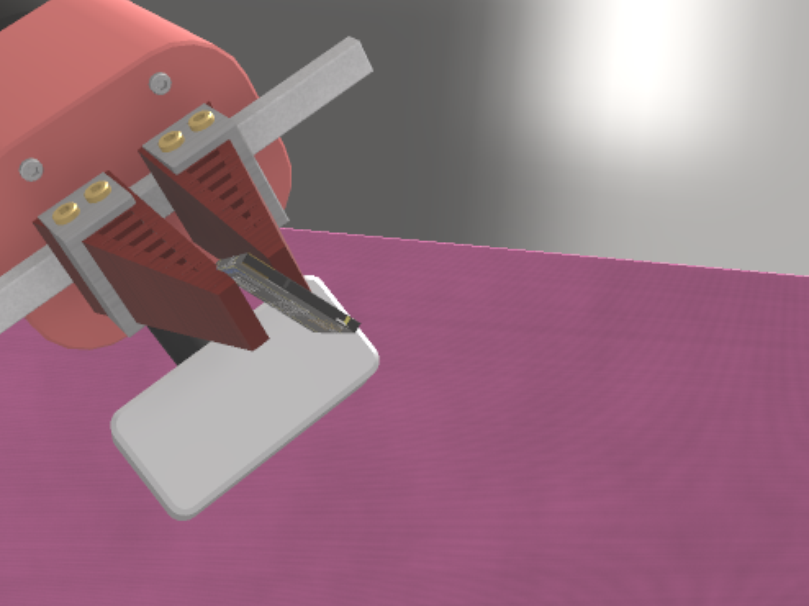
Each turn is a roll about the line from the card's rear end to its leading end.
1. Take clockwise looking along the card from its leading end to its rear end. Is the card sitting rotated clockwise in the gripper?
no
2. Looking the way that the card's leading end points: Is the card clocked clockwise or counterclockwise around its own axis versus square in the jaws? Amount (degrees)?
clockwise, 22 degrees
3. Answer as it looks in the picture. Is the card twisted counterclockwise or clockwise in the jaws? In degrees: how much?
counterclockwise, 22 degrees
